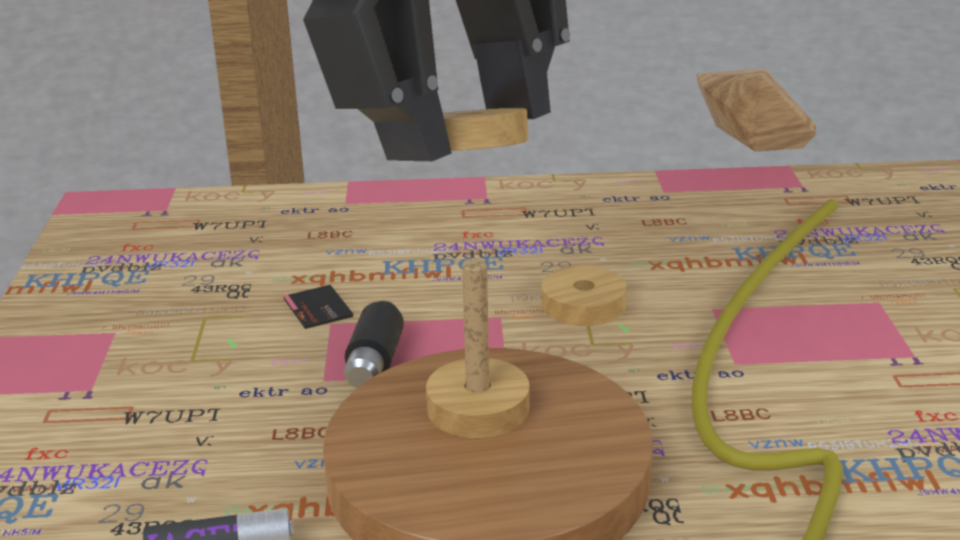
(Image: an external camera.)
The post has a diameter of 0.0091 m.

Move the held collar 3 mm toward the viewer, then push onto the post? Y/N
No. That move goes the wrong way. Swing the held collar's top 2.9 degrees to the right and 17.9 degrees toward the viewer, pivoting on its leading end. Move the held collar 3 mm away from the viewer. Then slide it straight on.
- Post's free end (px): (474, 263)
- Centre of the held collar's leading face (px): (470, 144)
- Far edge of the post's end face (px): (474, 258)
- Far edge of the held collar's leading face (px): (471, 140)
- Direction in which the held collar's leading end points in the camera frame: [0.07, 0.98, 0.18]
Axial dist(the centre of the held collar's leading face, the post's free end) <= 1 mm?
No
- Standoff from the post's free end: 48 mm
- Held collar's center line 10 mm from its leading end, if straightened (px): (470, 117)
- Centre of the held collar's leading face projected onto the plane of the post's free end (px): (474, 267)
